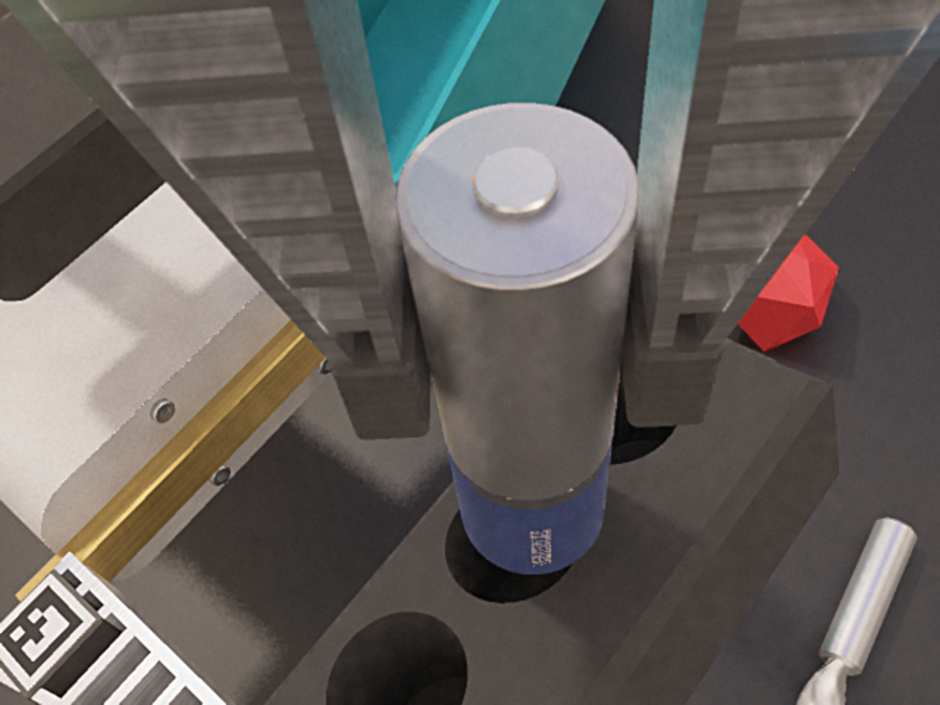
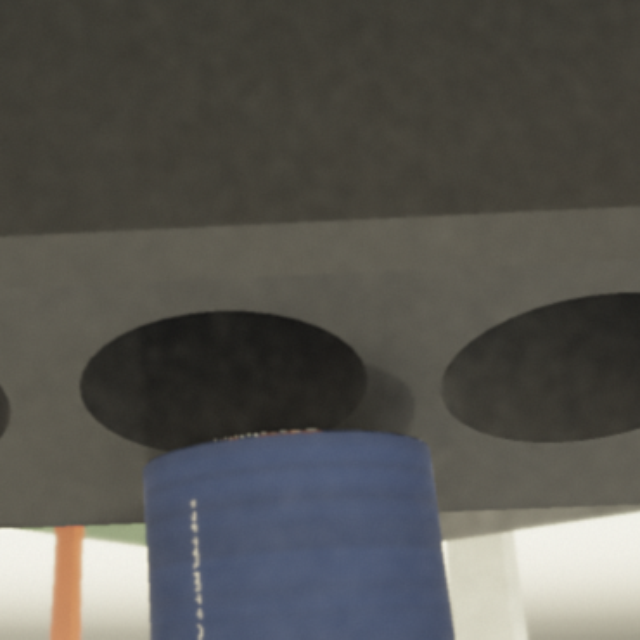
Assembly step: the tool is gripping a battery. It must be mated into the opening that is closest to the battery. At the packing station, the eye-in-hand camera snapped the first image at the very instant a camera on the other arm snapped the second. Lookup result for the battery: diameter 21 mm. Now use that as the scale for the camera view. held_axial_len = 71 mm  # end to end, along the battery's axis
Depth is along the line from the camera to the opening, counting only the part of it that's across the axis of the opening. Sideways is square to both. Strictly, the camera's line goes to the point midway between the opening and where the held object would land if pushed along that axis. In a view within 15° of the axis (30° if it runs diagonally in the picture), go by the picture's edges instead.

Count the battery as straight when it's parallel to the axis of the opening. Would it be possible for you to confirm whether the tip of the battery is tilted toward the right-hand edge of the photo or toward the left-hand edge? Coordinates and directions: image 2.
It is tilted toward the left-hand edge.

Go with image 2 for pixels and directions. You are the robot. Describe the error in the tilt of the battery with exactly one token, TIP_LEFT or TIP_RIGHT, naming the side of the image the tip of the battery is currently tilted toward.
TIP_LEFT

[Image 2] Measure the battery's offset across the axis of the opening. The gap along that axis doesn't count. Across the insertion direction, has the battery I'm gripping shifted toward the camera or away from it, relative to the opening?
It has shifted away from the camera.

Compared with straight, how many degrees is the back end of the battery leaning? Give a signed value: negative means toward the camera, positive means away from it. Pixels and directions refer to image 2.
+16.4°
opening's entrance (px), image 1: (512, 536)
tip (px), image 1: (532, 506)
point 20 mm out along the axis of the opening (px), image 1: (471, 464)
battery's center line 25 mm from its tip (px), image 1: (528, 428)
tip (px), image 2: (284, 457)
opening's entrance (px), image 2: (223, 390)
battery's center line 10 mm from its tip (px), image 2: (297, 599)
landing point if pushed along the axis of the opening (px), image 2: (281, 402)
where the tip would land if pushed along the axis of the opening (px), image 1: (540, 521)
